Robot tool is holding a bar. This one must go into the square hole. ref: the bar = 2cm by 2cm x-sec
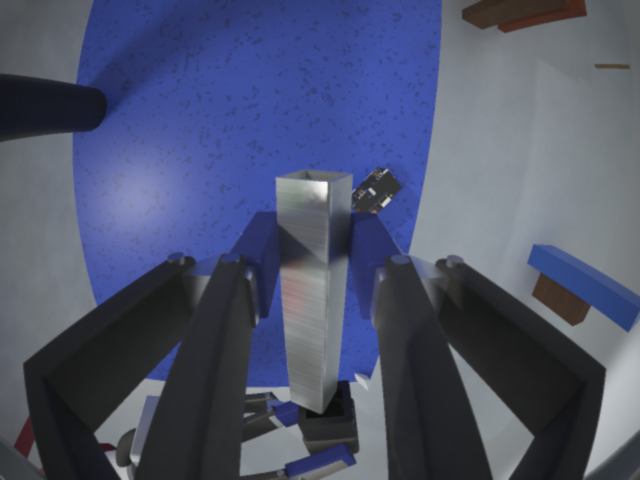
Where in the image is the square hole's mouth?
(324, 402)
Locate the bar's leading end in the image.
(314, 394)
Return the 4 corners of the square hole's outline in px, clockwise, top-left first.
(306, 389), (341, 386), (344, 415), (305, 418)
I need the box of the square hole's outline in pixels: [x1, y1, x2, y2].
[305, 386, 344, 418]
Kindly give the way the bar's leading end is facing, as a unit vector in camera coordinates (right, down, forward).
[-0.01, 0.92, 0.40]
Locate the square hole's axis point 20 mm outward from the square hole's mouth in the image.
(319, 382)
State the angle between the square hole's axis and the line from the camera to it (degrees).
33.7
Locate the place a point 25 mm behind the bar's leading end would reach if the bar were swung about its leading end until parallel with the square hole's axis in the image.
(306, 368)
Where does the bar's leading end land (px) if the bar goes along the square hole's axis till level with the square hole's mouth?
(315, 399)
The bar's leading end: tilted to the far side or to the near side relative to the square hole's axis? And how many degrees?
2.9° to the far side
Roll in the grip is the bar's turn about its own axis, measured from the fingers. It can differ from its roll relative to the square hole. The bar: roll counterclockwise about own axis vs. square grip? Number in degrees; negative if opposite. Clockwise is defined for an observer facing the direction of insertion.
-26.9
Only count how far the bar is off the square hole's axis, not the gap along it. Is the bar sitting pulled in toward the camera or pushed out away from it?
Pushed out away from the camera, 3.9 mm.
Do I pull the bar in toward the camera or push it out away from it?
Pull it in toward the camera, 3.9 mm.
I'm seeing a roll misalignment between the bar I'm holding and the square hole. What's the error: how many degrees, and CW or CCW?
26.9° CW
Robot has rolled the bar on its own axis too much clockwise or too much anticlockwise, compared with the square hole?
clockwise
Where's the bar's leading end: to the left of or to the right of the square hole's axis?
left
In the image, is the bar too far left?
Yes
